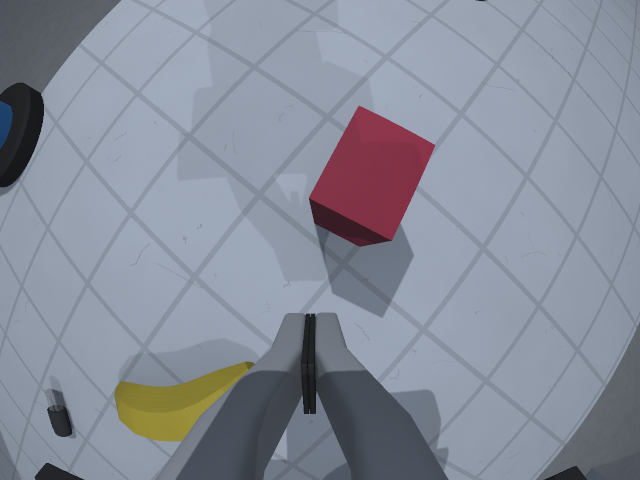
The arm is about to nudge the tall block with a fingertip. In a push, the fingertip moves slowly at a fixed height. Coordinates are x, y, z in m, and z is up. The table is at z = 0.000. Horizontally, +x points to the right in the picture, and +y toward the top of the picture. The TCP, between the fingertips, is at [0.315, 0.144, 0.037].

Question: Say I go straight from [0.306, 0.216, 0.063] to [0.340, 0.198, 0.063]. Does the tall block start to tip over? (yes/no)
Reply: yes
